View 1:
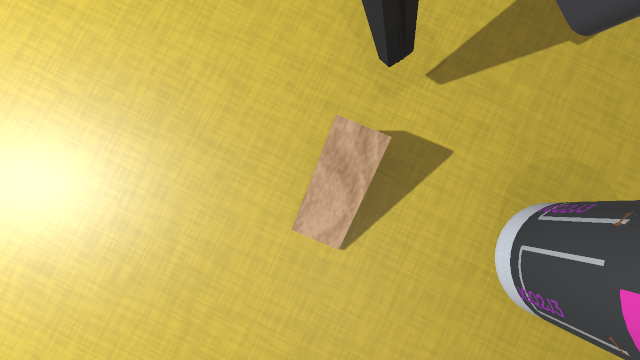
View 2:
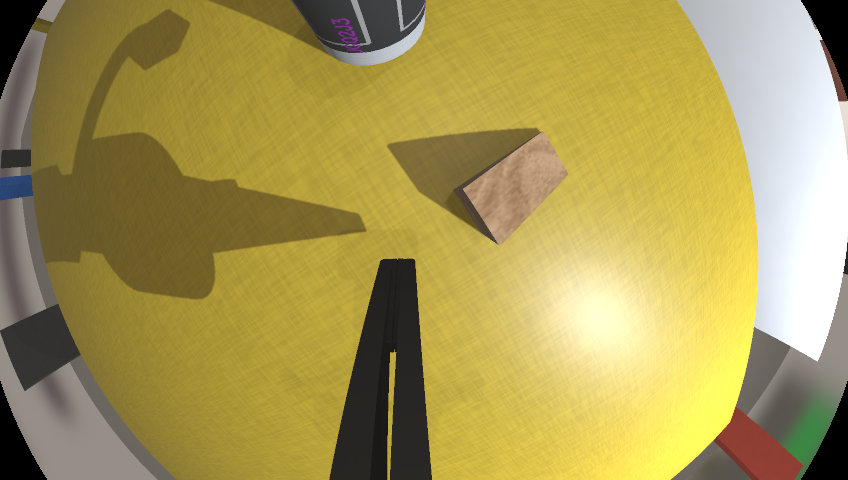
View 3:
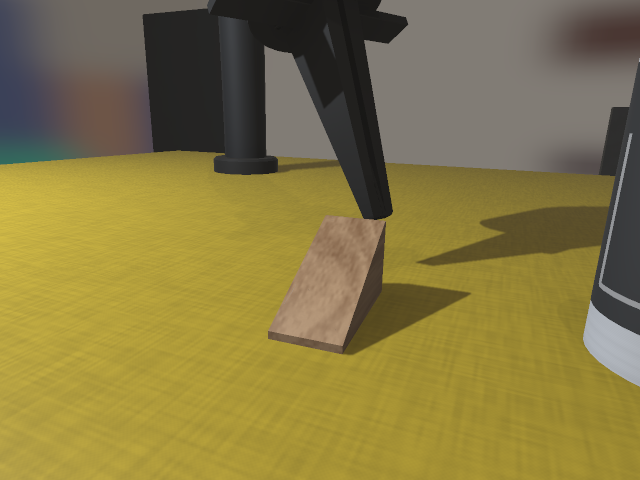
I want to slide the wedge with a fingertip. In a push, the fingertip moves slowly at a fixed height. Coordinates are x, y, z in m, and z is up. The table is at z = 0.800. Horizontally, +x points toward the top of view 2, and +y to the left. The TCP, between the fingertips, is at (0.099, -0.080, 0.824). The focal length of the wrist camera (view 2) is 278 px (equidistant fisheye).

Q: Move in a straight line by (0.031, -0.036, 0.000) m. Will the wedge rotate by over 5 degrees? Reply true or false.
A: true

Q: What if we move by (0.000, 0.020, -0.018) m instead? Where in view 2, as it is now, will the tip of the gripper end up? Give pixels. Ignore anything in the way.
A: (361, 254)

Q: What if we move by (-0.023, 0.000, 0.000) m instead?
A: (399, 313)
